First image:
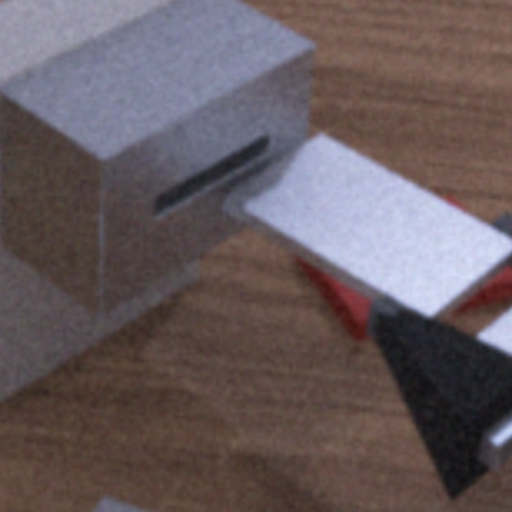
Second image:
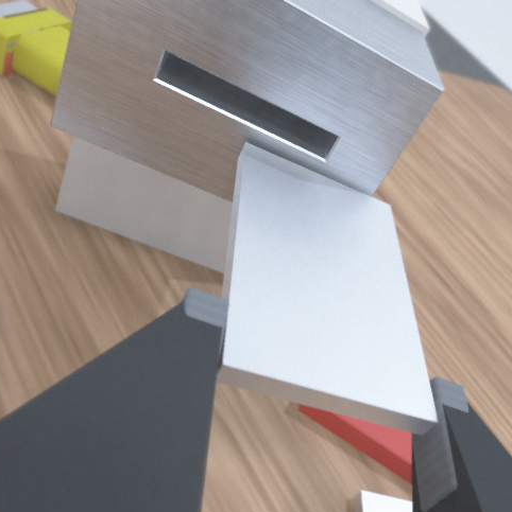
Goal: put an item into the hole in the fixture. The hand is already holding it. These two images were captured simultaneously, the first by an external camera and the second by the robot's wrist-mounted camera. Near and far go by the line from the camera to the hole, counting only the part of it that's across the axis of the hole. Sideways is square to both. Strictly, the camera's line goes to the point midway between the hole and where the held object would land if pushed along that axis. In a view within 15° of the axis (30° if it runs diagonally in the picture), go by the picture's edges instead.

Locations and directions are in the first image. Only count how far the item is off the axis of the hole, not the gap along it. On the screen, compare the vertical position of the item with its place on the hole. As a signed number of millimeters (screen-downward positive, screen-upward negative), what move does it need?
+10 mm
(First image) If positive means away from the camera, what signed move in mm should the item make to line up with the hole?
-25 mm
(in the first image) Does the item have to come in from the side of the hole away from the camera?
Yes
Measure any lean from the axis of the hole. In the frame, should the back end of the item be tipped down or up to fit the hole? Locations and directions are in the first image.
down
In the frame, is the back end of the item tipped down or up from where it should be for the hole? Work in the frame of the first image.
up
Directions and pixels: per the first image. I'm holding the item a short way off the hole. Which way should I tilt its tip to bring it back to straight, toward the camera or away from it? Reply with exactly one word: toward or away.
away
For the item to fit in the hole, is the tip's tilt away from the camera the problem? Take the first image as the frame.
No
